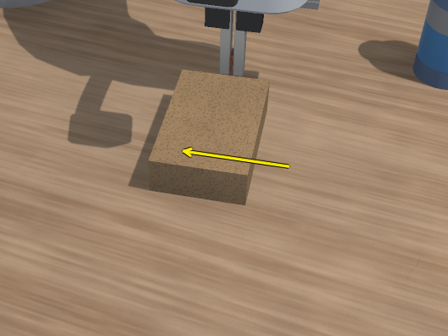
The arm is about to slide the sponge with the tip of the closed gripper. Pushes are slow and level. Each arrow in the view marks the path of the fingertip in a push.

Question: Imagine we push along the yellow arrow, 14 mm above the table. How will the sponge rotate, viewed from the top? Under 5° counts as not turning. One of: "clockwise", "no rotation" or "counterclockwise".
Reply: clockwise
